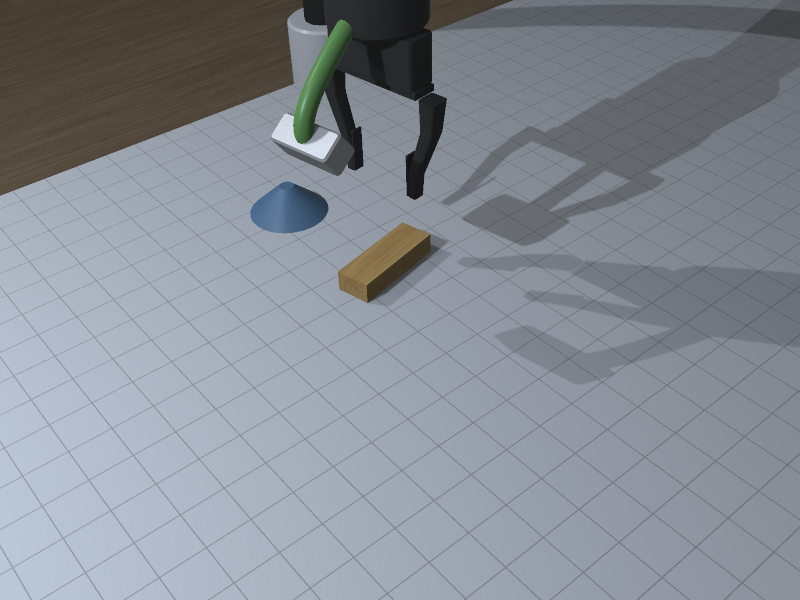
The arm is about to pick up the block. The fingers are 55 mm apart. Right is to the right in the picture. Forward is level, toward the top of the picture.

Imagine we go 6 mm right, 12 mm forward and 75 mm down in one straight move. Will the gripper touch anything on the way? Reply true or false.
false
